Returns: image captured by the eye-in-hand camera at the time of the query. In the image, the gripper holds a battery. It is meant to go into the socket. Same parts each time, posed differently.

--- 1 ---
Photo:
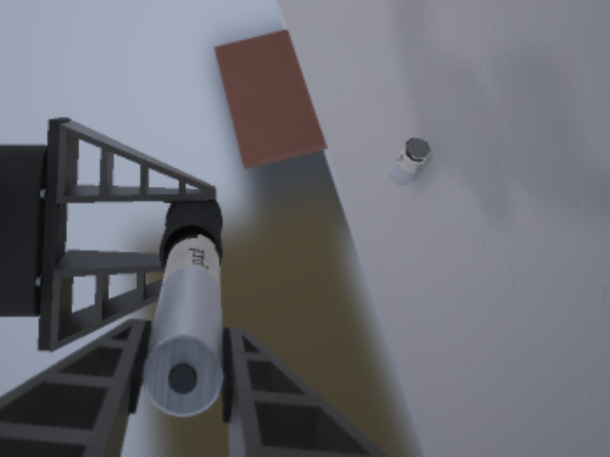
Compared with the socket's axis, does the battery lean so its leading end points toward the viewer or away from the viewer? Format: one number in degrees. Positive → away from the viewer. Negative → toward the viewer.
-4
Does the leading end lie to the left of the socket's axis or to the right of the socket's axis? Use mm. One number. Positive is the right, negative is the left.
1.3
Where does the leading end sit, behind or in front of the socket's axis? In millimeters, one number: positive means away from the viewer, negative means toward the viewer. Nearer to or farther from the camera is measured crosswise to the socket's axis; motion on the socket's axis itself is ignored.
1.7
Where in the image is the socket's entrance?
(190, 253)
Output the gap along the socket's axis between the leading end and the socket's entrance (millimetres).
0.7 mm

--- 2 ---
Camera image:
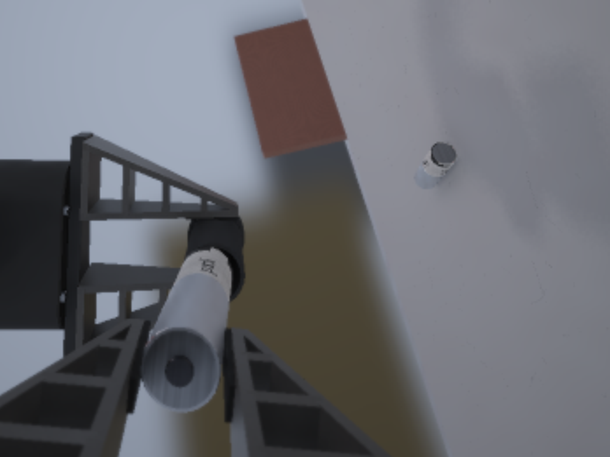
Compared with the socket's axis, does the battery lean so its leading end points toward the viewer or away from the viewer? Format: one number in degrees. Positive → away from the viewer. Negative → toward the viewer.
3
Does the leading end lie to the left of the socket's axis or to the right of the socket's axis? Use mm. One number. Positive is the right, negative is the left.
-2.3
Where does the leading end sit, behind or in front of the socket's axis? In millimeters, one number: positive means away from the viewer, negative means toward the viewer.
-0.8
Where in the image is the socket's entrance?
(213, 275)
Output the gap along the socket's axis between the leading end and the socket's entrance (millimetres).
0.8 mm

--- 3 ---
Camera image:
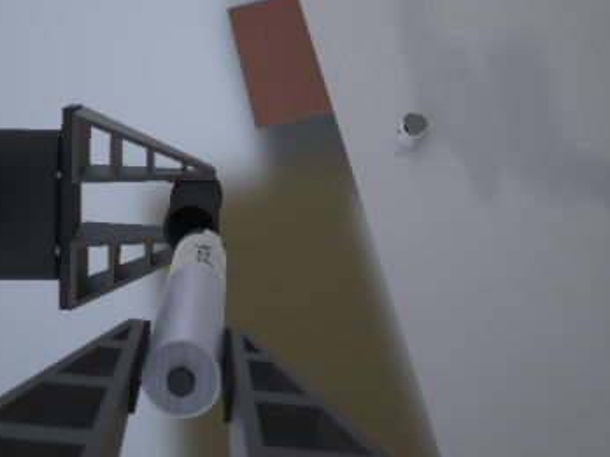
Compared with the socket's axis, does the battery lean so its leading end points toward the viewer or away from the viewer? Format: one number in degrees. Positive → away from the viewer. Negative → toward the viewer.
-1
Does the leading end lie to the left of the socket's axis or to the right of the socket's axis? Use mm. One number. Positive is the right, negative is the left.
5.1
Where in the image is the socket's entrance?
(190, 229)
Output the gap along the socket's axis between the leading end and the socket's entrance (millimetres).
21.8 mm
